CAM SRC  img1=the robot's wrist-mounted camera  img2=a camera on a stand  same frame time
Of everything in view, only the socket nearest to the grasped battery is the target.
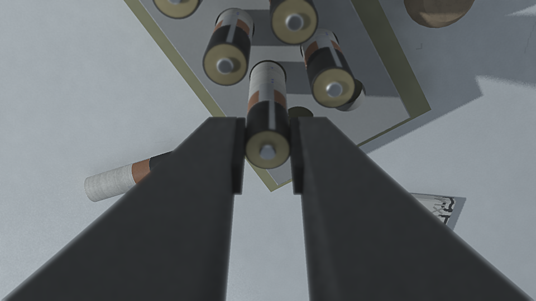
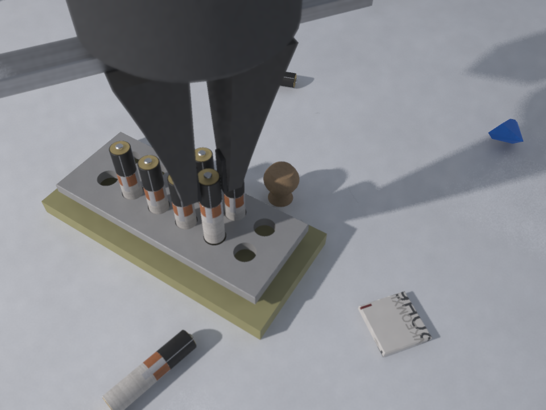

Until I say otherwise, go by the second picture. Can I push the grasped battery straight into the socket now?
Yes. It's lined up and straight, so slide it straight in.
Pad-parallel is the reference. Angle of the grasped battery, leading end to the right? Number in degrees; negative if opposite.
0
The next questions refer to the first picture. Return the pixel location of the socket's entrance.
(268,77)
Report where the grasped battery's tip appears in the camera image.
(267,77)
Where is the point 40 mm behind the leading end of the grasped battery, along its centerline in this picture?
(267,141)
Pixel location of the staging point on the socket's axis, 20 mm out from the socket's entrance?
(268,104)
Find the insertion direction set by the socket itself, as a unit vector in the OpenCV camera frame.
[0.00, -0.50, 0.87]
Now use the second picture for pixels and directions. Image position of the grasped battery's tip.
(214,235)
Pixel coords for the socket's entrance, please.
(214,236)
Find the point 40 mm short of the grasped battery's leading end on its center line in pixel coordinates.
(208,182)
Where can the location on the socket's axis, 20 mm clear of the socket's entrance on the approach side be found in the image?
(212,211)
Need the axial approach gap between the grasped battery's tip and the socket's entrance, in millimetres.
0 mm
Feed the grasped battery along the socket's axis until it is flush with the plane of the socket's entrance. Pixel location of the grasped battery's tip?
(214,235)
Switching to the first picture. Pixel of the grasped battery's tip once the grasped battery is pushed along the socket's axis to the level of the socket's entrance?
(267,77)
